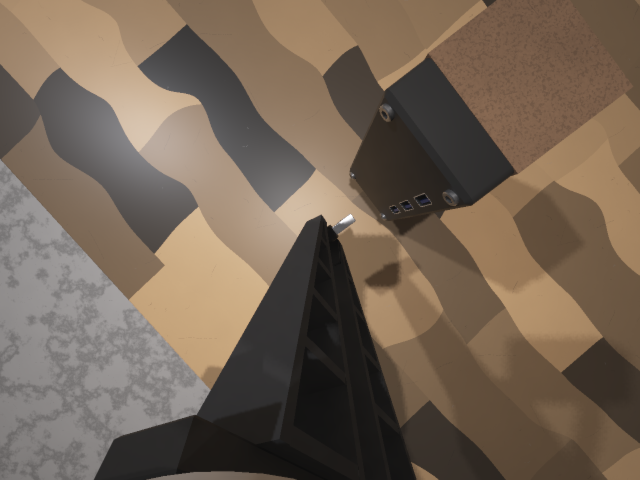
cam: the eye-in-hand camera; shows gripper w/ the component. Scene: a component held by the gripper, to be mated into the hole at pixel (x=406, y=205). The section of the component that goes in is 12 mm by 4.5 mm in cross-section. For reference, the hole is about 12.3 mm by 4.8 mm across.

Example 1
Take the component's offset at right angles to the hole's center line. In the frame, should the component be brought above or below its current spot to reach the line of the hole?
Below
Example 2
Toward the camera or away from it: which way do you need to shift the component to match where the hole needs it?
Toward
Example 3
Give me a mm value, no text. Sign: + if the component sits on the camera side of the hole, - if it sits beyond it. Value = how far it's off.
-5.4
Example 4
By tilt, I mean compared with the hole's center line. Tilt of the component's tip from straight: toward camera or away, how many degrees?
Toward, 6°
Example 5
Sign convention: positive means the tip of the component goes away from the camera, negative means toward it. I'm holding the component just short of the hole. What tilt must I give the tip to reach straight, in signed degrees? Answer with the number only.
6
